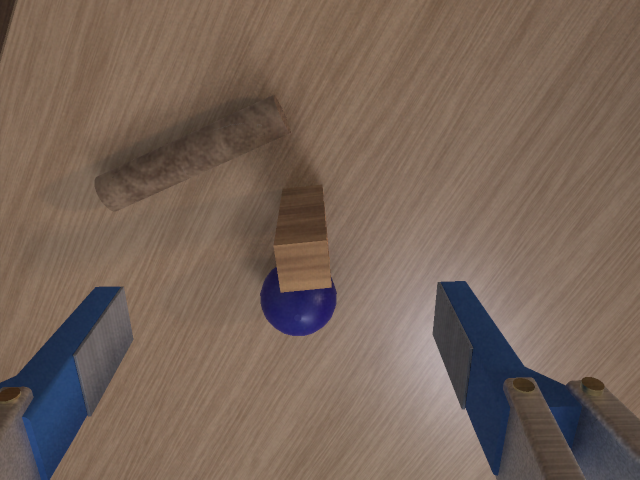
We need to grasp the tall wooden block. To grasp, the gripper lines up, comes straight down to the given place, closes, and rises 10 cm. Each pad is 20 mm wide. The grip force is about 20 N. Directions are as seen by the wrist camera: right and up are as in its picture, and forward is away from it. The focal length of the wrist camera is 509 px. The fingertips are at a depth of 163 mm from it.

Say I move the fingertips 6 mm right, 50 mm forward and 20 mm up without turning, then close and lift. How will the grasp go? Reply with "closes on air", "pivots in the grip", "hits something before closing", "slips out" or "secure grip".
closes on air
